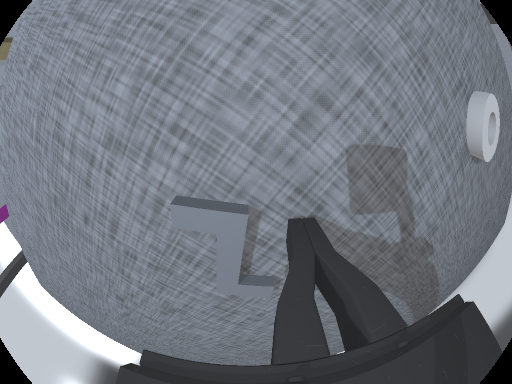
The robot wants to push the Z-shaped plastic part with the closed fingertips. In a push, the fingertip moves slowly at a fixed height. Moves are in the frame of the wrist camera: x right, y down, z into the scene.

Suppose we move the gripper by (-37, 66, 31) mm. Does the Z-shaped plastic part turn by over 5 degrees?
Yes.
